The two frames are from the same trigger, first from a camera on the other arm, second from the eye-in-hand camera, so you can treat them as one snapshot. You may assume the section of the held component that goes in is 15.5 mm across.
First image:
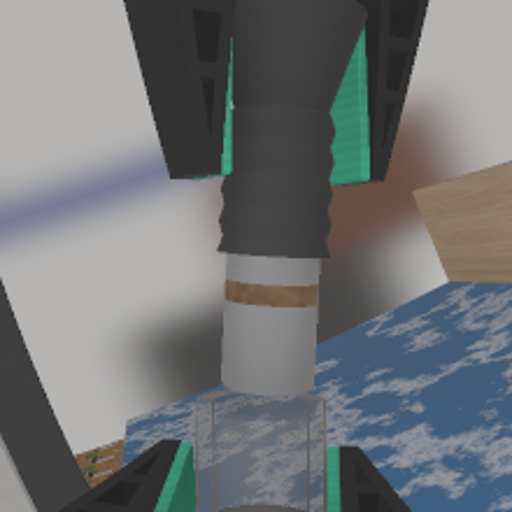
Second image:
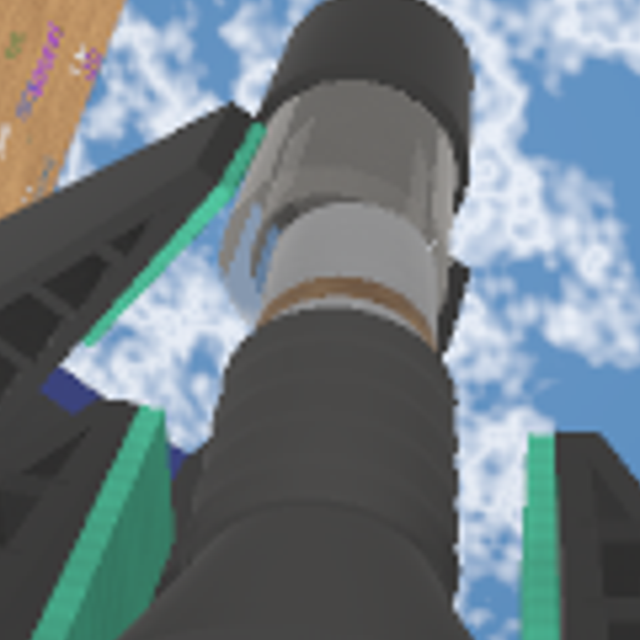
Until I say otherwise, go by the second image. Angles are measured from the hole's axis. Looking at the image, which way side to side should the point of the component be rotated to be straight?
Right

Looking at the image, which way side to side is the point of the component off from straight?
Left

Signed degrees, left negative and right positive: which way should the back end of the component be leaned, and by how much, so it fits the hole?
-2.3°

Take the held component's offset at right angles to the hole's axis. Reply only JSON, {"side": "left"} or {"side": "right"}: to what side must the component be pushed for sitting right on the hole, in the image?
{"side": "left"}

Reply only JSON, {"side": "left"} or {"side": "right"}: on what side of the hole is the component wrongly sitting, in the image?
{"side": "right"}

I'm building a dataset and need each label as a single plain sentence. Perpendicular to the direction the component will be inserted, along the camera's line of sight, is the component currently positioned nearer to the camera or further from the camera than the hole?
It is positioned nearer to the camera.

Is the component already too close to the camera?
Yes

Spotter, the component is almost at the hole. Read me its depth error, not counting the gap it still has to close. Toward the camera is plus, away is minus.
+1.7 mm
